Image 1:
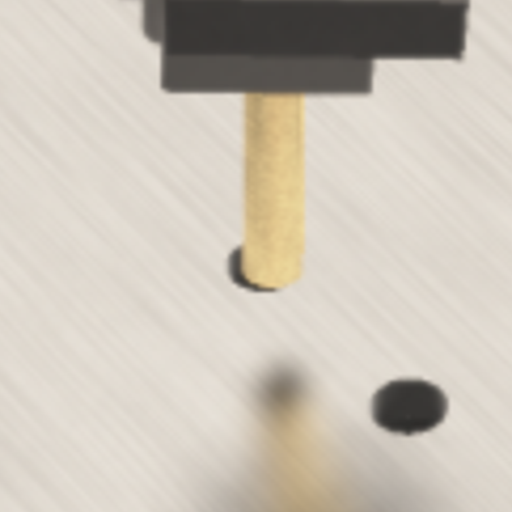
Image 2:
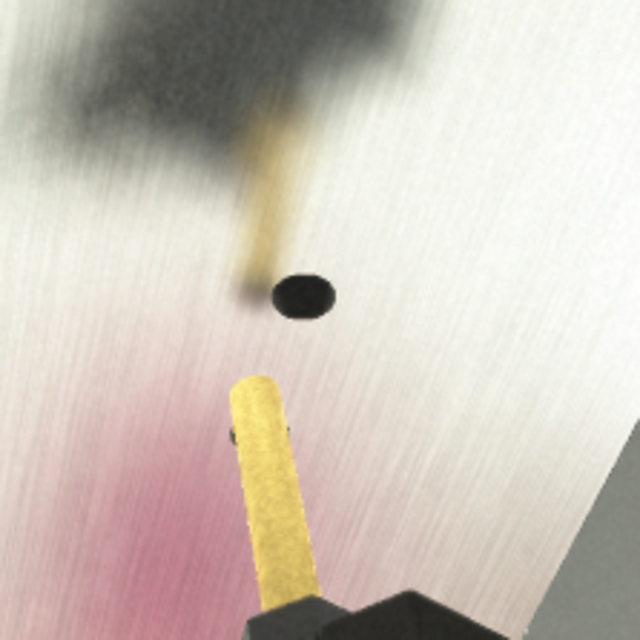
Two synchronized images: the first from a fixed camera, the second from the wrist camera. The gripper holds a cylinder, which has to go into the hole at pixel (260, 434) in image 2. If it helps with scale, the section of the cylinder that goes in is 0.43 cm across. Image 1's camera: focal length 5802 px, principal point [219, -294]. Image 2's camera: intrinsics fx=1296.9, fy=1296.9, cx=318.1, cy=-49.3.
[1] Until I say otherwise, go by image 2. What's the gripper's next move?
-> Swing the cylinder's tail end 8.2 deg left and 4.0 deg to the far side, pivoting on its tip. Move the cylinder 0.5 mm right and 12.4 mm to the far side. Then slide it straight in.
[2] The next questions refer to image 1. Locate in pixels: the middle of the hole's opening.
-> [408, 406]
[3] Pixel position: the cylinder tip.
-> [273, 270]
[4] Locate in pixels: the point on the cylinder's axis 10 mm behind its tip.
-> [273, 153]
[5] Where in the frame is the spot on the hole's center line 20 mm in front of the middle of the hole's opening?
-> [399, 199]
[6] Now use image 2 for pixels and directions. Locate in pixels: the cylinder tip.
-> [254, 394]
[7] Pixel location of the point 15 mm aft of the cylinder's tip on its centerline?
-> [281, 544]
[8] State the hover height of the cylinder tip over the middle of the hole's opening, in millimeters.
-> 5.9 mm
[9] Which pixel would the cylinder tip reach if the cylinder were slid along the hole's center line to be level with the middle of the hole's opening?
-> [255, 340]
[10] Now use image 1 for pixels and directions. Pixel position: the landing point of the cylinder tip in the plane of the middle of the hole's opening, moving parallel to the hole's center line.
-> [277, 329]
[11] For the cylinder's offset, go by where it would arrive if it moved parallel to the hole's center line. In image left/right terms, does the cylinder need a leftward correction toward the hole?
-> No
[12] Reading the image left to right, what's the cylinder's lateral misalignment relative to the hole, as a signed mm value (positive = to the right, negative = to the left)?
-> -9.1 mm
